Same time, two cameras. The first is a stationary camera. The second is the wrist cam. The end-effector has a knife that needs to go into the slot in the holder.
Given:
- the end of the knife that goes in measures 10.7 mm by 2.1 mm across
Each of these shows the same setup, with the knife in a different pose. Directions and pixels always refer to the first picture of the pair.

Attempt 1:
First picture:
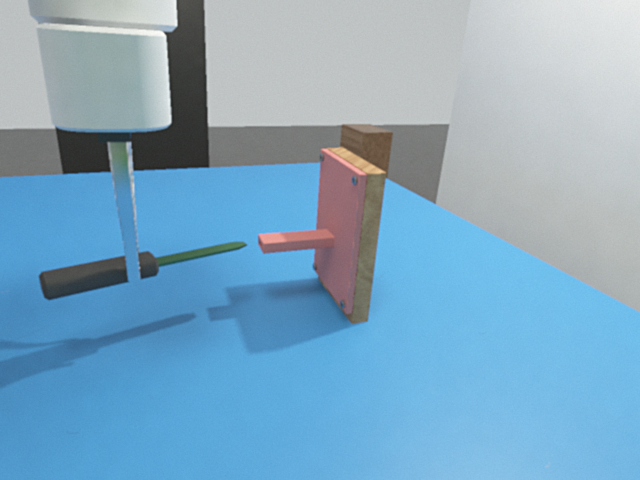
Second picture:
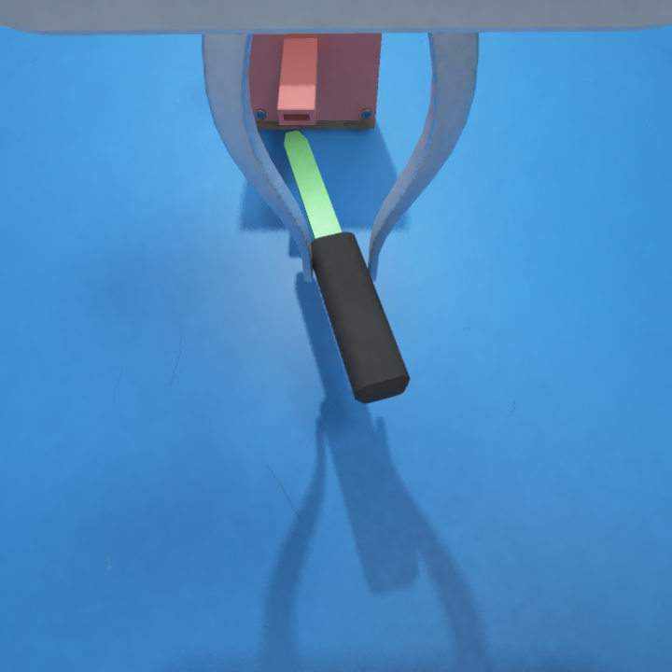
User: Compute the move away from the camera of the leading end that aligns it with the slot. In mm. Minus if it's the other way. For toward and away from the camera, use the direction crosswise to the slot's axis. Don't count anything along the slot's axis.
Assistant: -1.3
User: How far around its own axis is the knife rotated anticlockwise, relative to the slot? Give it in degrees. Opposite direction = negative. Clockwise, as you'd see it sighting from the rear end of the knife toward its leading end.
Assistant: 0

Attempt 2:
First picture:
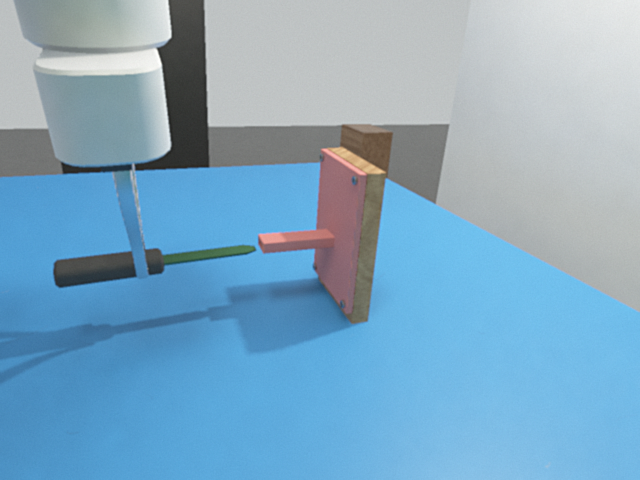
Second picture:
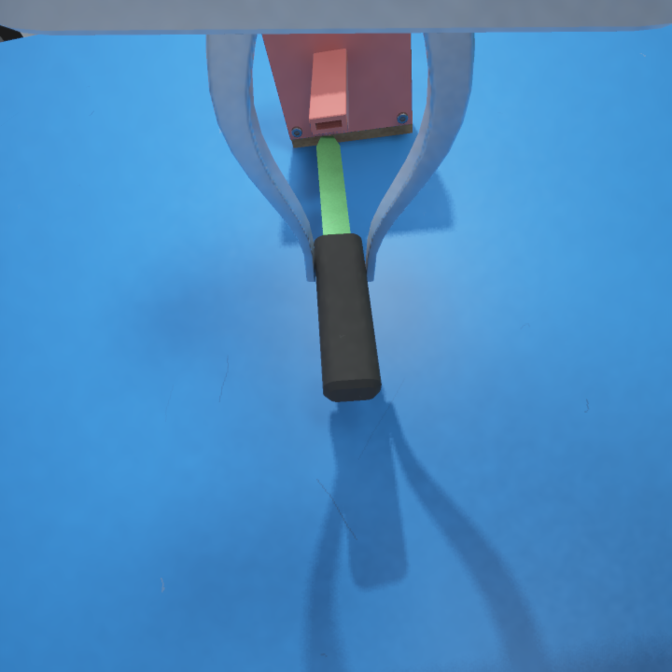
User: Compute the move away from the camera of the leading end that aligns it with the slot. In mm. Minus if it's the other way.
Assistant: -2.8
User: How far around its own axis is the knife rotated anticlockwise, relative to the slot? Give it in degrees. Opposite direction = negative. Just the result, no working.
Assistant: -8
